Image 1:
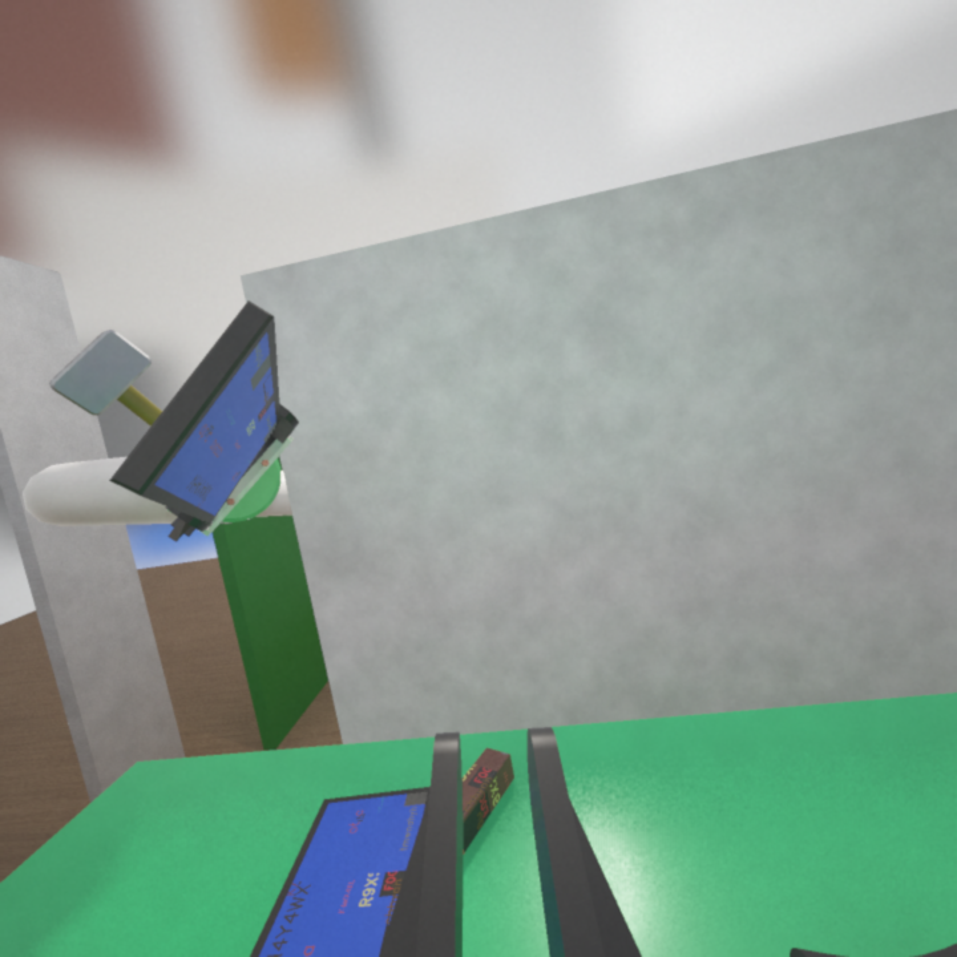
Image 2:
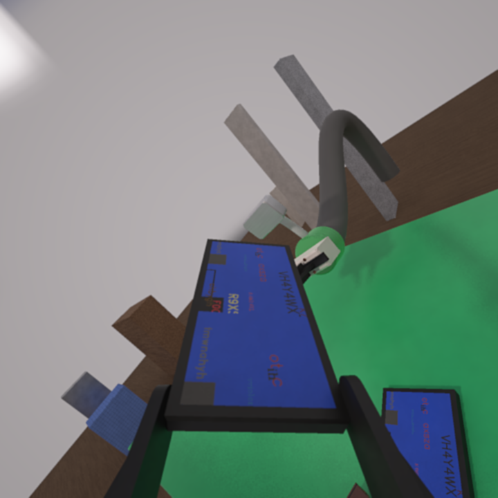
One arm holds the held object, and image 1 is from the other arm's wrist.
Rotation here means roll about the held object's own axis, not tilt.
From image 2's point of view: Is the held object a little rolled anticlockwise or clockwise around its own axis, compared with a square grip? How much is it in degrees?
8 degrees clockwise
